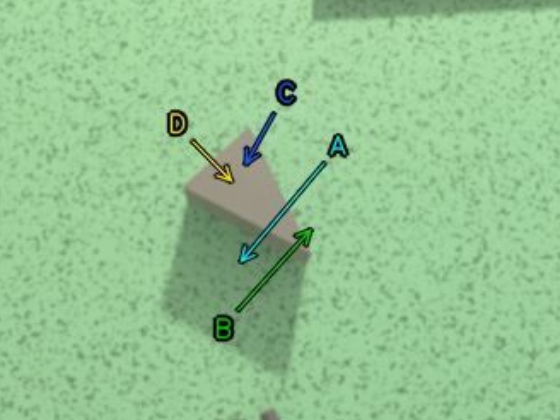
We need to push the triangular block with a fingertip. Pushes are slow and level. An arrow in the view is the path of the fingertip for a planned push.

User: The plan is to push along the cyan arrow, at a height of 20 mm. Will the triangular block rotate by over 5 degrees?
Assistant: Yes.
